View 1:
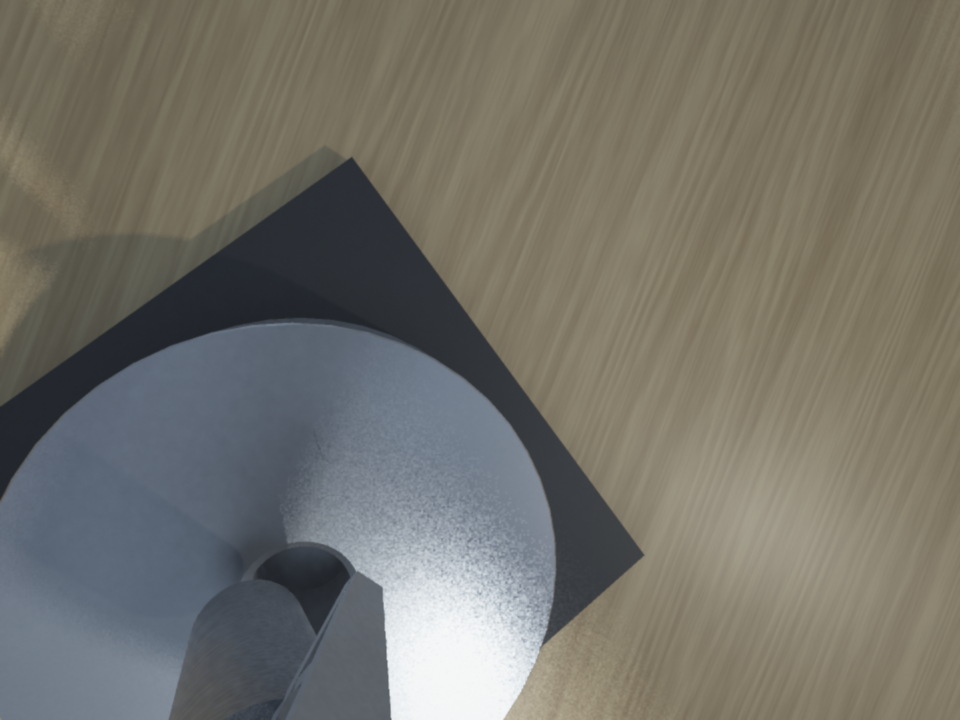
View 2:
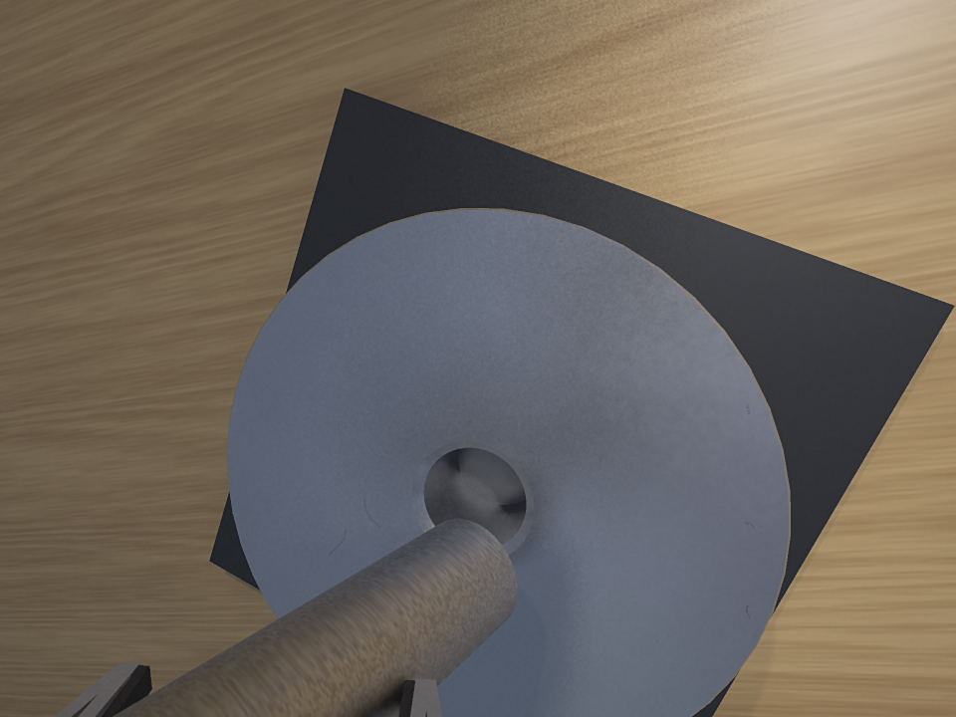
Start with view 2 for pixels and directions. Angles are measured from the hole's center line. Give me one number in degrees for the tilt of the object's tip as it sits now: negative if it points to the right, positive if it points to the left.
-18.6°
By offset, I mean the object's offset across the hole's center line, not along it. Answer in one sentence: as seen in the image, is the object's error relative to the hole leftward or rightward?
Its error is rightward.
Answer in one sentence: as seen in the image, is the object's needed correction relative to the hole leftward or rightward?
Its needed correction is leftward.
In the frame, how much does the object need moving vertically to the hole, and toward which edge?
8 mm, toward the top edge
